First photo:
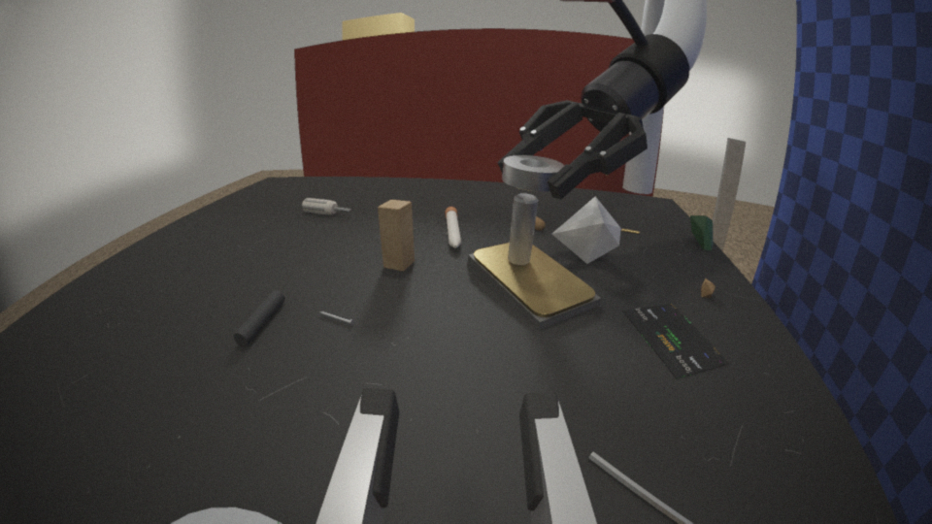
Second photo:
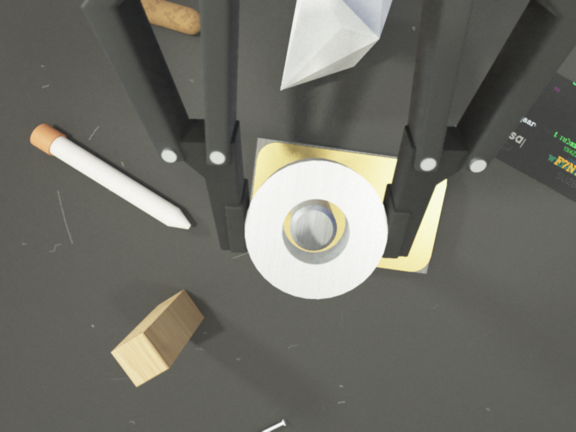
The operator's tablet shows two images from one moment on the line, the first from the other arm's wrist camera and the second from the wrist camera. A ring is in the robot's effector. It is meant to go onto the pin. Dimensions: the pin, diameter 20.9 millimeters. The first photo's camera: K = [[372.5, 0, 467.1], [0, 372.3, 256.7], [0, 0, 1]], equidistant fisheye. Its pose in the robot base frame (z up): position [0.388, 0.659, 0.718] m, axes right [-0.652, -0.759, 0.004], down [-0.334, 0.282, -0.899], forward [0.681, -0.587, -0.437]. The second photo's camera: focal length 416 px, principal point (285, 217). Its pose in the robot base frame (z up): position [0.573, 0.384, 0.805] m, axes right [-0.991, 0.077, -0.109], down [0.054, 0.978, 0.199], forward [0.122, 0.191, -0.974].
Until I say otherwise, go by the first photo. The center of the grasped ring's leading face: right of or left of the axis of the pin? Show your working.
Leading end at (532, 181), pin at (526, 197)
Gap along the axis ≈ 13.1 mm
Pushed straight on, it lands at (531, 195)
Its miss has a component of 4.6 px right
Scale that way ≈ 1.17 px/mm
Offset = 4.6 / 1.17 = 3.9 mm
Answer: Right
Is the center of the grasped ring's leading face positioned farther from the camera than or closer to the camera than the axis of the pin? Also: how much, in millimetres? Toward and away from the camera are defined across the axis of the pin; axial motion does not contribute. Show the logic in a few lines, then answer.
The first photo: leading end at (532, 181), pin at (526, 197)
The second photo: leading end at (314, 222), pin at (313, 229)
Let g be the gap along the axis, d the offset away from the first photo's camera, and s the offset to the right in the first photo
s ≈ 4.0 mm
In the first photo it looks 13.9 mm out along the axis: 0.94 g + 0.34 d = 13.9
In the second photo it looks -2.7 mm out along the axis: 0.24 g - 0.8 d - 0.55 s = -2.7
Solving: g = 13.1 mm, d = 4.6 mm
Answer: 4.6 mm farther
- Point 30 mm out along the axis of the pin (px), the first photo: (529, 163)
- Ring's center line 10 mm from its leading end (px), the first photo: (533, 170)
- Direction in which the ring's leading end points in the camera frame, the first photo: [-0.04, 0.87, 0.50]
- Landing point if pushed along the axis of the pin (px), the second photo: (313, 215)
